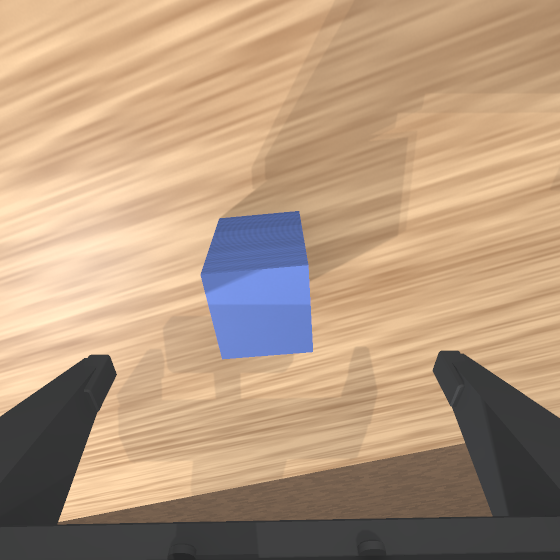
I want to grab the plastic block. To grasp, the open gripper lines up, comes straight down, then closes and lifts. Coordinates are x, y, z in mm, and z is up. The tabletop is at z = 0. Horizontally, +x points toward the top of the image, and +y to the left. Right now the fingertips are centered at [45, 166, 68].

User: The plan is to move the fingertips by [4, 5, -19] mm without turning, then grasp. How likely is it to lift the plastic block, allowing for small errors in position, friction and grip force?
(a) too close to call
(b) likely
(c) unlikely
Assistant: a
